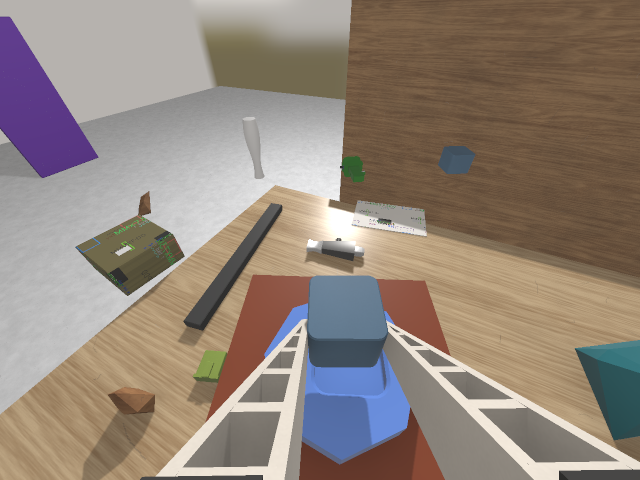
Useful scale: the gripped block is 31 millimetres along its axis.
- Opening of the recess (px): (349, 354)
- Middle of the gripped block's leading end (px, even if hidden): (341, 334)
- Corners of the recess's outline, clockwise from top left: (317, 321), (379, 324), (389, 395), (313, 391)
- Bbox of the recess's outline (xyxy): [313, 321, 389, 395]
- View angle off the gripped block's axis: 27°
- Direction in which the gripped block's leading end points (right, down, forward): [0.00, 0.74, 0.67]
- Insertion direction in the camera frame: [0.00, 0.74, 0.67]
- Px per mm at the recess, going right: 1.6
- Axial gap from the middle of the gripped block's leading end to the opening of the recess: 26.1 mm
